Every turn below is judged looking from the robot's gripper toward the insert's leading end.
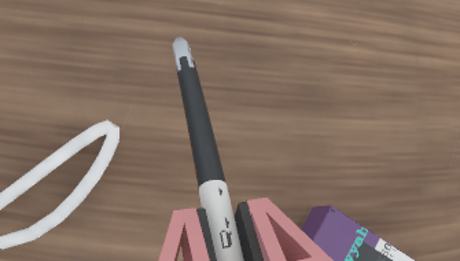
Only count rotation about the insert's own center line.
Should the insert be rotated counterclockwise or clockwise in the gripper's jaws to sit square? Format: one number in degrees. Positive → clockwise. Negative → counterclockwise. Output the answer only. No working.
17
